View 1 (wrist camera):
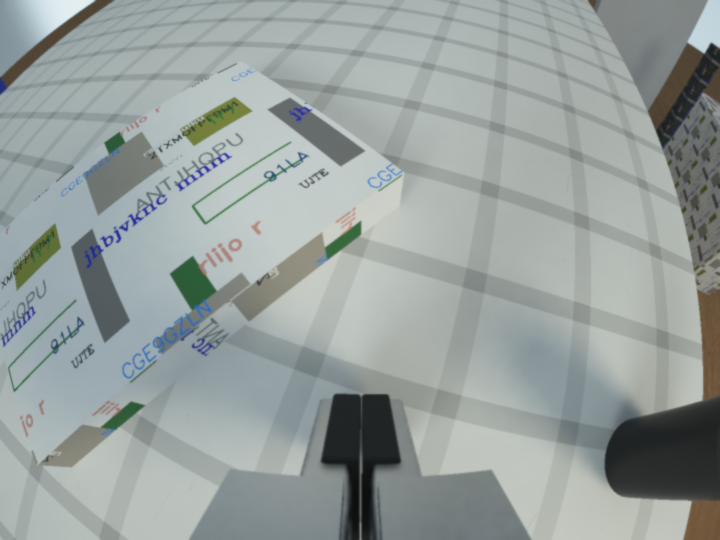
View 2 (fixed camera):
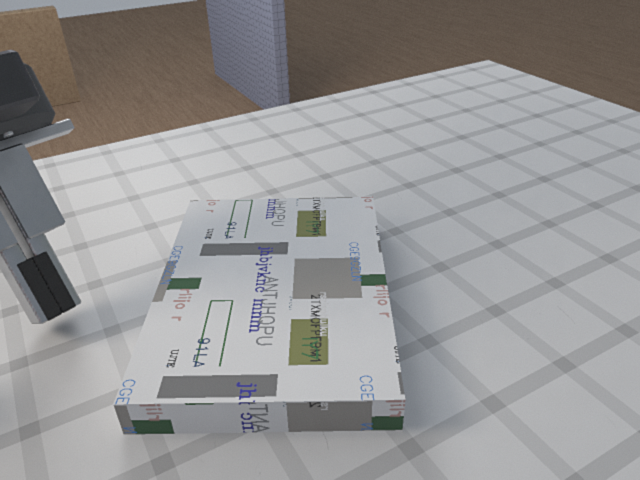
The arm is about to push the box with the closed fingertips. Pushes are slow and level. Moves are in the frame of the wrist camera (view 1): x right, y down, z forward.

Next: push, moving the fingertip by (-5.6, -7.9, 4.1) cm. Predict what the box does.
It slides, and turns counterclockwise by about 25° (seen from above).

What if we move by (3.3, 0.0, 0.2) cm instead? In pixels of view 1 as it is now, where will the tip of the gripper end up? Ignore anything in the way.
(467, 423)

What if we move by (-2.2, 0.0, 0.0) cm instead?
(286, 429)

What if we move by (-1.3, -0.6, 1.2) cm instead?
(319, 398)
